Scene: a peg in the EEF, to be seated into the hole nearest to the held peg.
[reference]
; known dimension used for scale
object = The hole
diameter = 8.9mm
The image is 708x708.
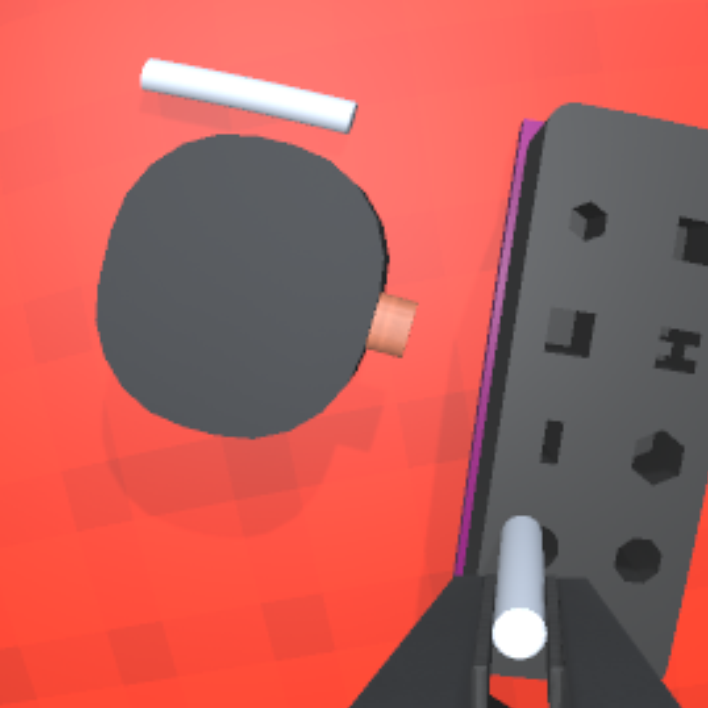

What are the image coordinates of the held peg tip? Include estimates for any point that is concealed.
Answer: [521, 534]
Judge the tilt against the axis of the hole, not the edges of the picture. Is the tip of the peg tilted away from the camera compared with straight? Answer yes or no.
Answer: yes
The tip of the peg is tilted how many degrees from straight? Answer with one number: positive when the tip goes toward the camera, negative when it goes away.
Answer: -2°
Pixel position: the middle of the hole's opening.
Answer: [534, 548]
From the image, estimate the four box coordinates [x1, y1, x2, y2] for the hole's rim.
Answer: [510, 524, 558, 570]
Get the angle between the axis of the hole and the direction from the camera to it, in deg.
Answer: 18°
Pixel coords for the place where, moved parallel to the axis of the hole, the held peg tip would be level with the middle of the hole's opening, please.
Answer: [521, 533]
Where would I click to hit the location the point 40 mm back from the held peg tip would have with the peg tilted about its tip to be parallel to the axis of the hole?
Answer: [546, 614]
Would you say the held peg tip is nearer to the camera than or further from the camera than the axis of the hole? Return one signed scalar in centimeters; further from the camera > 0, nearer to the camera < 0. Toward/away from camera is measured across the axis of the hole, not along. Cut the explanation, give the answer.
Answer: -0.34
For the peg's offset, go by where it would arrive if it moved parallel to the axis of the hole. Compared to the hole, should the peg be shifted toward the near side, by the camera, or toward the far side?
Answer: Toward the far side, 3.4 mm.
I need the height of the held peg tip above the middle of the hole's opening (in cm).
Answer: 0.05 cm
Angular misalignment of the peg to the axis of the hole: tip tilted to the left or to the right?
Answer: Right
